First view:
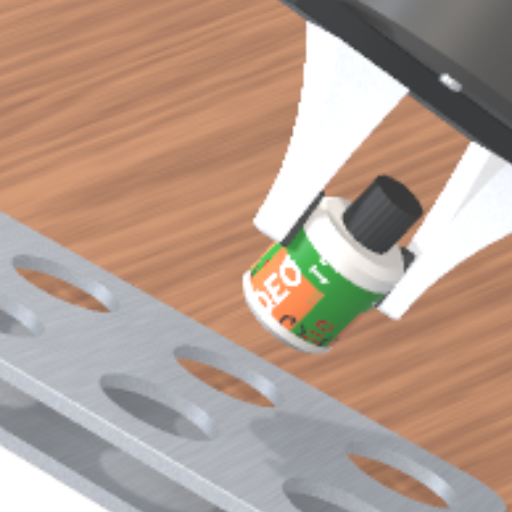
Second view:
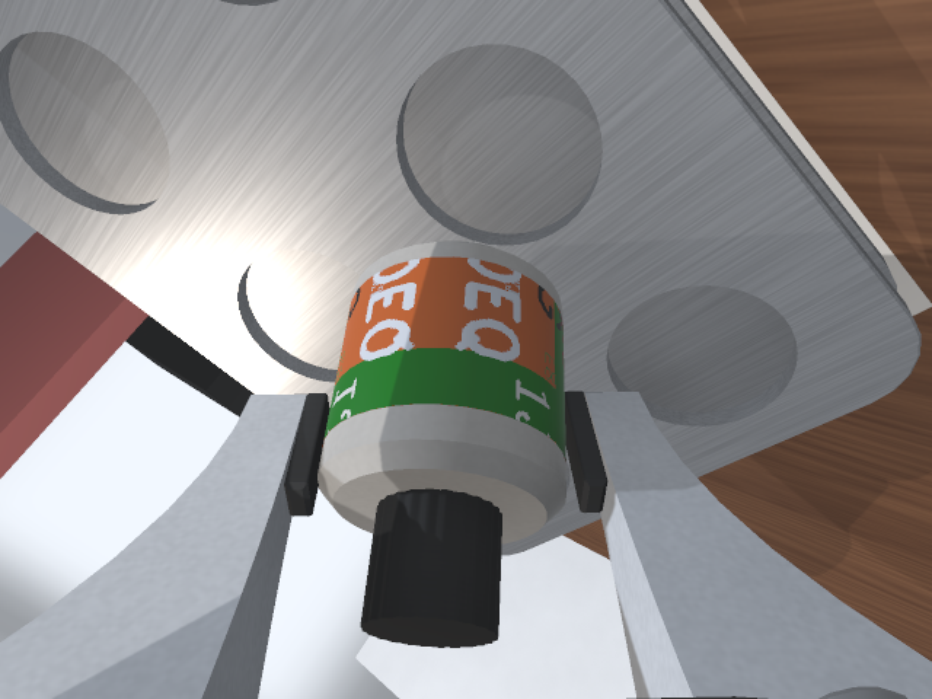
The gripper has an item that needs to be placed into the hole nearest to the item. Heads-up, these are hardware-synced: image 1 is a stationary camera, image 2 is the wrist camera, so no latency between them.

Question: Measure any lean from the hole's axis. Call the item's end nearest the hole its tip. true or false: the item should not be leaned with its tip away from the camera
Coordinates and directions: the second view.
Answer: false

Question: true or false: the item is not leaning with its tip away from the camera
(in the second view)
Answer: true

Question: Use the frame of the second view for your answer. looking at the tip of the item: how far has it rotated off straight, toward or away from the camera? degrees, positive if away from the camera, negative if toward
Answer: -13.7°

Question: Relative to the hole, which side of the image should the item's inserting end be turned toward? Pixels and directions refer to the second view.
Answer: Right

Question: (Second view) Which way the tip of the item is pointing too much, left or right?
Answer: It points too much to the left.

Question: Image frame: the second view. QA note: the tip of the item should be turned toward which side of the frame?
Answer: Right

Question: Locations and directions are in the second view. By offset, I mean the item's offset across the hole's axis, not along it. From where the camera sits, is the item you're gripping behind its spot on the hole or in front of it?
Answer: Behind

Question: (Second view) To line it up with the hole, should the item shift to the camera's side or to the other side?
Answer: the camera's side

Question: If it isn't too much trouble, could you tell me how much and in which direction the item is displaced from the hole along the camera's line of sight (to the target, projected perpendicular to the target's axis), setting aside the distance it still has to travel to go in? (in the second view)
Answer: 10.6 mm away from the camera
